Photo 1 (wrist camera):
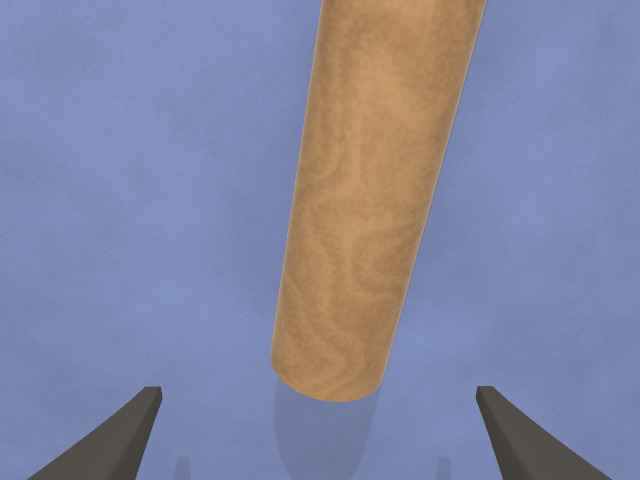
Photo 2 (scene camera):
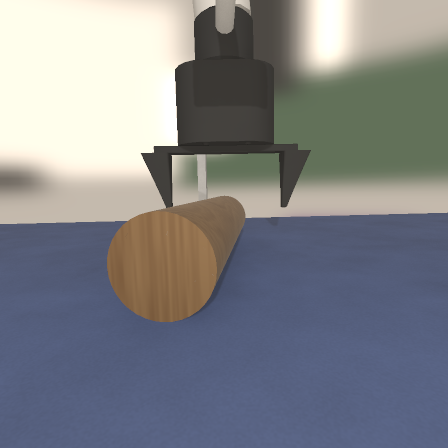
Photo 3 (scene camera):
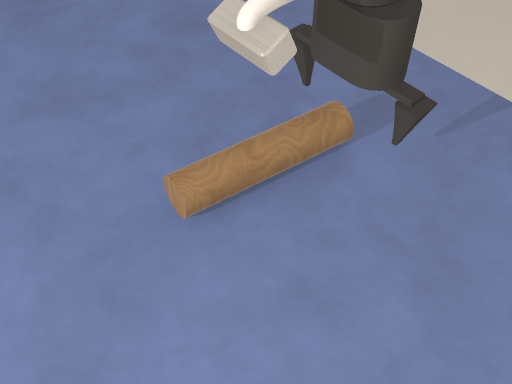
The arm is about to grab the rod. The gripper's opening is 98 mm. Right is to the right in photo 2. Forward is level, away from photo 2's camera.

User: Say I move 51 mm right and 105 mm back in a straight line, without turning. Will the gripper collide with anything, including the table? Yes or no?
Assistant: Yes
